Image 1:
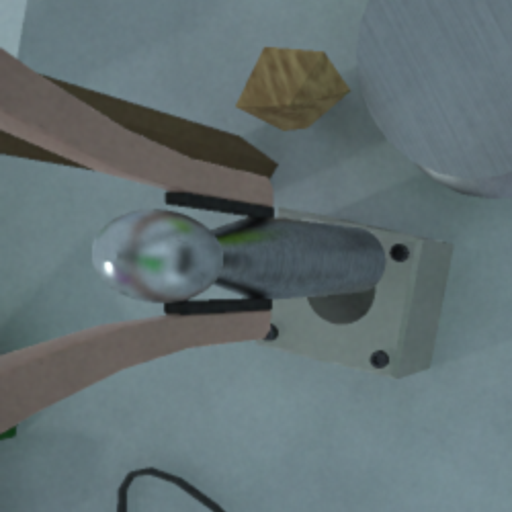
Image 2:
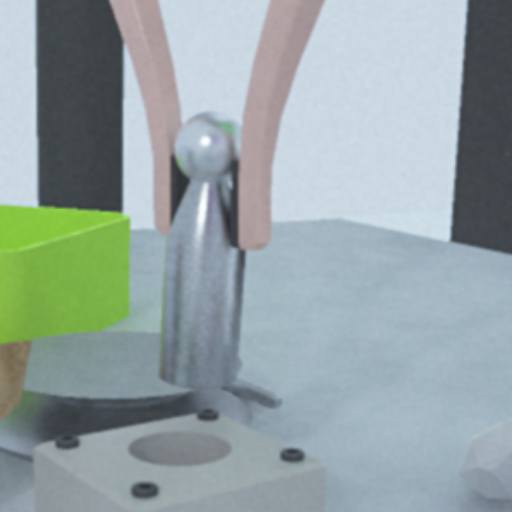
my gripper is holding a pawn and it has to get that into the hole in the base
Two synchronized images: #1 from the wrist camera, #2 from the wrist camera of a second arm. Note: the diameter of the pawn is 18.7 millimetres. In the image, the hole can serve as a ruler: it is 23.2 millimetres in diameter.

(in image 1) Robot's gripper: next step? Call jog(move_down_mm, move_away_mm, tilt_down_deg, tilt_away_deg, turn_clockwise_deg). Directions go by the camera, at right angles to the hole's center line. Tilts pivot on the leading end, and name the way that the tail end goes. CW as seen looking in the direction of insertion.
jog(8.2, 13.4, -1, 2, 0)

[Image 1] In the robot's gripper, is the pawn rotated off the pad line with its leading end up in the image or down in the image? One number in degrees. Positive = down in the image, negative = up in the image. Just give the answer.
-2
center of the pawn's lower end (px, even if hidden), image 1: (354, 260)
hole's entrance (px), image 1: (340, 287)
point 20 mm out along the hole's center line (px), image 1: (288, 288)
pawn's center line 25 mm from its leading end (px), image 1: (286, 258)
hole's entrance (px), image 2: (180, 448)
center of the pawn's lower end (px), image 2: (197, 378)
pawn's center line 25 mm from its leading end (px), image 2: (204, 274)
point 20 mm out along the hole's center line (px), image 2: (181, 361)
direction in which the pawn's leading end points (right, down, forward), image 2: [-0.09, 0.97, 0.21]
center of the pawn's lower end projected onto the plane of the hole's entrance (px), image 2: (196, 426)
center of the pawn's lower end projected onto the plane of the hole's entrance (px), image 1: (380, 261)
